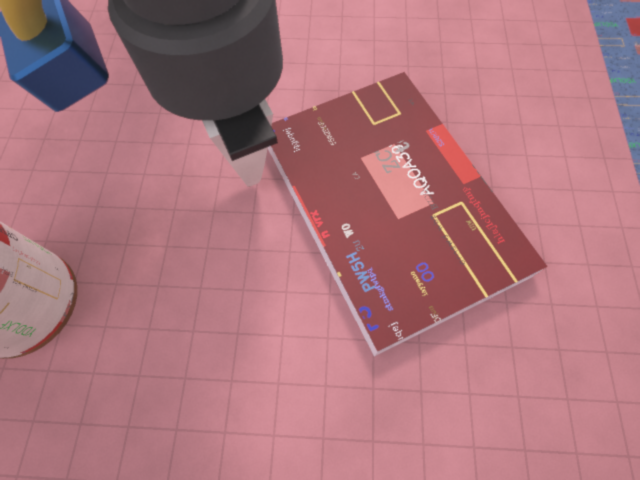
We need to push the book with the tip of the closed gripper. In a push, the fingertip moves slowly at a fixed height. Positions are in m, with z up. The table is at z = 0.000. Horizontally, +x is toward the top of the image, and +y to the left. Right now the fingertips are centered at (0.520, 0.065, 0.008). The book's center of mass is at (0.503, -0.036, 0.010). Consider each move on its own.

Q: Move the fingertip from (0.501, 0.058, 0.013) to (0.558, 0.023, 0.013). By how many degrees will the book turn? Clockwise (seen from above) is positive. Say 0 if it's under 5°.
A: 19

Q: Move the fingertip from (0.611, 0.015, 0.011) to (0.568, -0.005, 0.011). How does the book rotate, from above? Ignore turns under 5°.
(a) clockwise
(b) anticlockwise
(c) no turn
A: c

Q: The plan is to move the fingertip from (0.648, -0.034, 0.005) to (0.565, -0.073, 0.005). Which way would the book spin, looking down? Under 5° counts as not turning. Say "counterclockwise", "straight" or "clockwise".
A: clockwise

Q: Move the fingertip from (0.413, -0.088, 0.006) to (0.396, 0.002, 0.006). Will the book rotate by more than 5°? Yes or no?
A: Yes

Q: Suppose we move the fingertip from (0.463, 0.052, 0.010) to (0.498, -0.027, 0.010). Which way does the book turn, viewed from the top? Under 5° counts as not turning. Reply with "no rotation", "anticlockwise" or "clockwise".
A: no rotation
